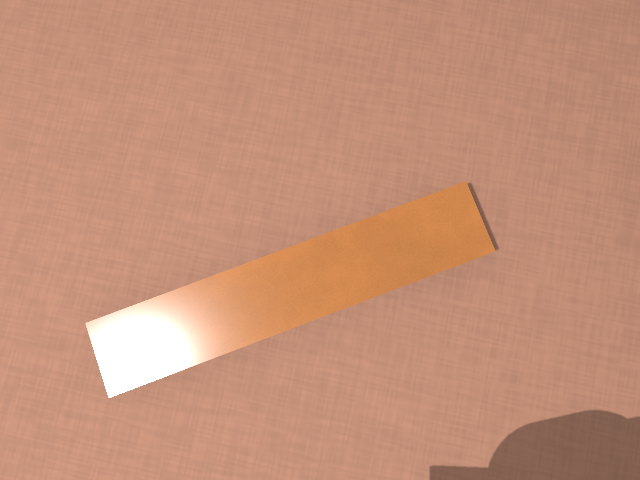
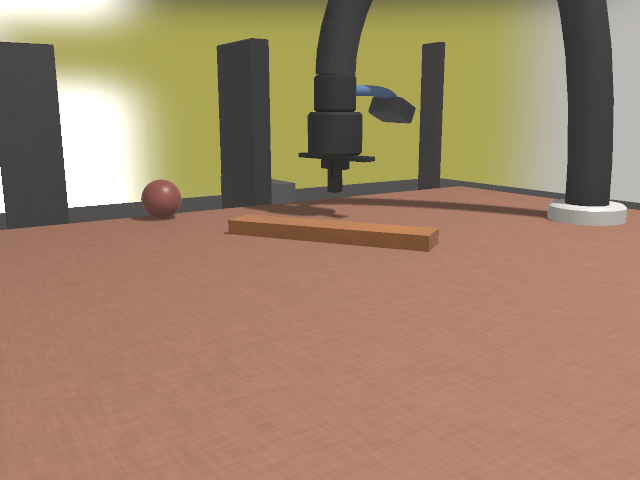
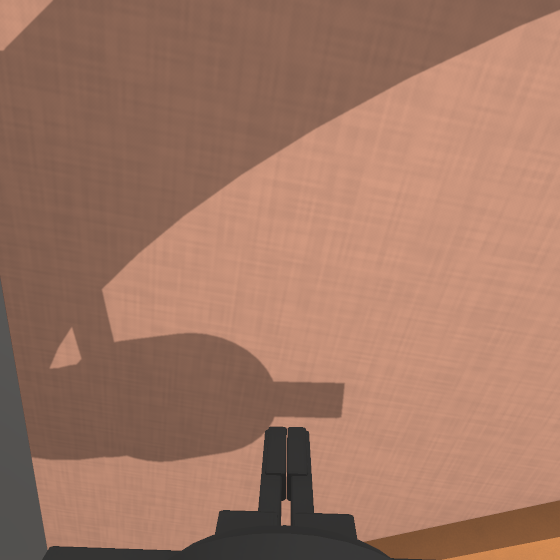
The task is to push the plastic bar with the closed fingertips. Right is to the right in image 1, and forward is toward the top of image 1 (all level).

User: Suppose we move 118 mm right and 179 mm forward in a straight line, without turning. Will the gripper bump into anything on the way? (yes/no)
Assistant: yes
